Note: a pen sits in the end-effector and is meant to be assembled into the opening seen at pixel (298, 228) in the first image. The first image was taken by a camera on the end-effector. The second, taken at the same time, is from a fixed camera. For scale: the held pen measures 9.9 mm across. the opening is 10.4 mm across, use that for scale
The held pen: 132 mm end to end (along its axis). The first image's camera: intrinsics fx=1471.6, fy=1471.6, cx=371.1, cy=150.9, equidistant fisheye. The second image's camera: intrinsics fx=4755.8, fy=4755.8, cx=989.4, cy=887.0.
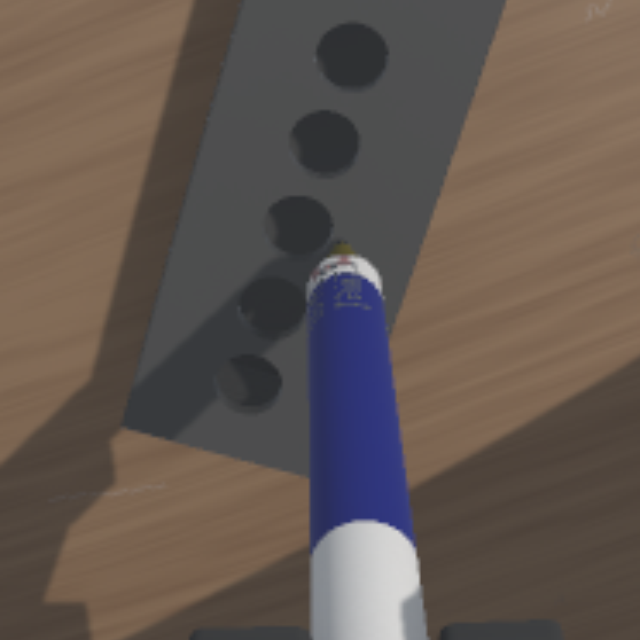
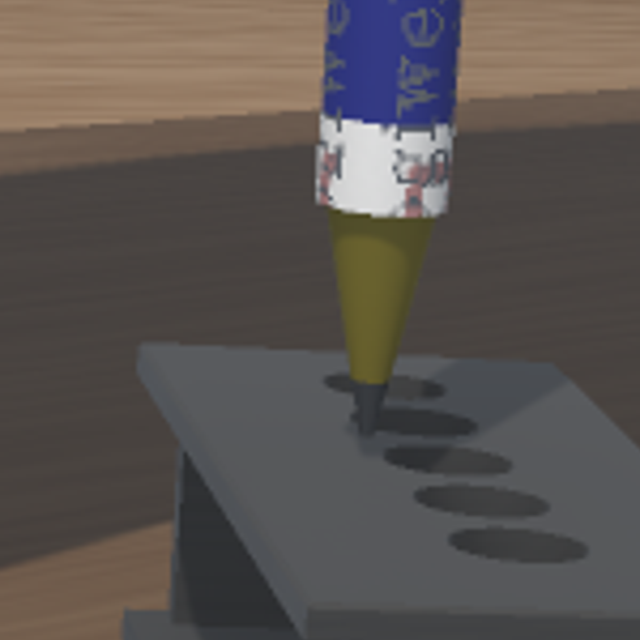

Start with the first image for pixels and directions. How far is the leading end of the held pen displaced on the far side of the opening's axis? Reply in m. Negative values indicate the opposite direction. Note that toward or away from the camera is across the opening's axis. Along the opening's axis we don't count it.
0.001
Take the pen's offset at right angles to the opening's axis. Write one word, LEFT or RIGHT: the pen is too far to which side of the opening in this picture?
RIGHT
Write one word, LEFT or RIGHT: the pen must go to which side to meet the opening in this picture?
LEFT
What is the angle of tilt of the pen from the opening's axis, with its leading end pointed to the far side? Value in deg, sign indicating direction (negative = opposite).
1
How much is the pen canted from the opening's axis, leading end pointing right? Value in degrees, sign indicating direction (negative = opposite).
-1
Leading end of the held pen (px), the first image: [341, 241]
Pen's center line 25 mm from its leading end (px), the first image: [346, 309]
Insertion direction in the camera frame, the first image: [-0.03, -0.31, 0.95]
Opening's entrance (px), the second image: [447, 460]
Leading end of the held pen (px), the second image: [366, 436]
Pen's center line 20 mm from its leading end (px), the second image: [383, 176]
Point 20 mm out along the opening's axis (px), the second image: [467, 202]
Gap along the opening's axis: 0.002 m
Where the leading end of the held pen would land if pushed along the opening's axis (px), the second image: [364, 458]
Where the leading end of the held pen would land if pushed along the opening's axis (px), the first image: [341, 237]
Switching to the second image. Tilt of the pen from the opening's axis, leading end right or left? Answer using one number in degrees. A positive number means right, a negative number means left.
0
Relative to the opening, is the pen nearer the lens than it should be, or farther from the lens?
Nearer
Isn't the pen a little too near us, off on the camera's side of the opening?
Yes
